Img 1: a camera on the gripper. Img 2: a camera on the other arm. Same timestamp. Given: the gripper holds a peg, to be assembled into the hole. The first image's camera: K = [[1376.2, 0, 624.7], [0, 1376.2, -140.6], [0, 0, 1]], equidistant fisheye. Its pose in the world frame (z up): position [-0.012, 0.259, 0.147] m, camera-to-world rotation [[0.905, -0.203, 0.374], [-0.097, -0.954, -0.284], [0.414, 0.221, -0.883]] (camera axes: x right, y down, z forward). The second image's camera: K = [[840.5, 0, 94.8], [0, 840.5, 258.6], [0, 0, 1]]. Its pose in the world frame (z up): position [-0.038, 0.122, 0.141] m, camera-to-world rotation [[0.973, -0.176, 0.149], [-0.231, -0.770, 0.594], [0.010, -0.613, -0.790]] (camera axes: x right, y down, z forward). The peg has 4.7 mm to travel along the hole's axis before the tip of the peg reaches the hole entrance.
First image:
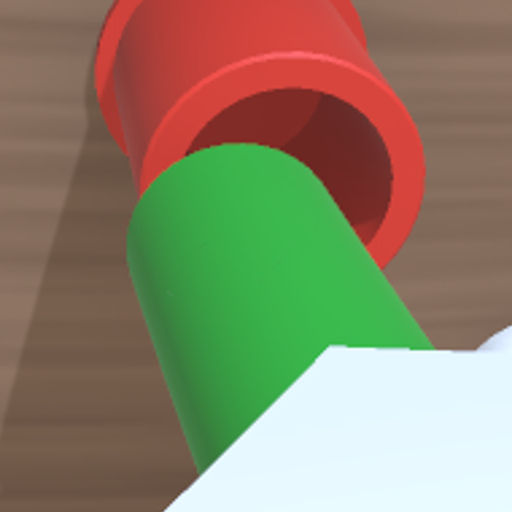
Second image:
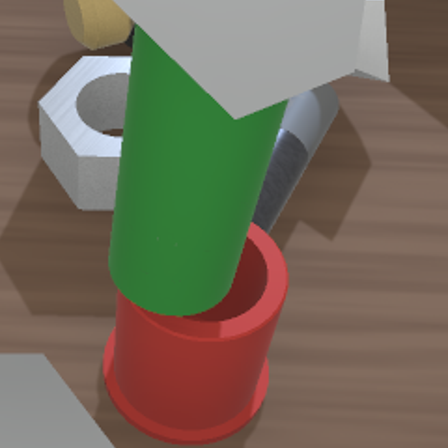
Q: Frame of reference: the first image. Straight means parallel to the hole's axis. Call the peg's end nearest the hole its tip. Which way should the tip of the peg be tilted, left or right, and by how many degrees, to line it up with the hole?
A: Right, 3 degrees
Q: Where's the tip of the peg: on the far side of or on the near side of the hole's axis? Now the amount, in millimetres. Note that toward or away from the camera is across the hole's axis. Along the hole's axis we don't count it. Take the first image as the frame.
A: far side, 0.5 mm
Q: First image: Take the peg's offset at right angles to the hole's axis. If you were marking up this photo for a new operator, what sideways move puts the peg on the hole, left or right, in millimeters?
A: Right, 6.4 mm
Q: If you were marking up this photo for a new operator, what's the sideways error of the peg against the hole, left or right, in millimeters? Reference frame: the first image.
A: Left, 6.4 mm
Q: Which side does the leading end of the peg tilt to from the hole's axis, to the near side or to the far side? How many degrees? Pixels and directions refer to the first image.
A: 0°
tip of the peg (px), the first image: (233, 243)
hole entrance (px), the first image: (285, 190)
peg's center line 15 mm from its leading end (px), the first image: (274, 326)
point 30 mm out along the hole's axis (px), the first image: (368, 364)
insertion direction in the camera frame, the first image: [-0.41, -0.22, 0.88]
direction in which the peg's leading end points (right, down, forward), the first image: [-0.46, -0.20, 0.86]
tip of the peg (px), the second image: (171, 264)
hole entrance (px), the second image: (203, 268)
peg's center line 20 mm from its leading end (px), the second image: (190, 173)
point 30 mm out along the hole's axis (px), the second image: (228, 133)
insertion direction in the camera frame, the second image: [-0.01, 0.61, 0.79]
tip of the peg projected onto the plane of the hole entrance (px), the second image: (168, 282)
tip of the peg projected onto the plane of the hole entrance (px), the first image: (225, 219)
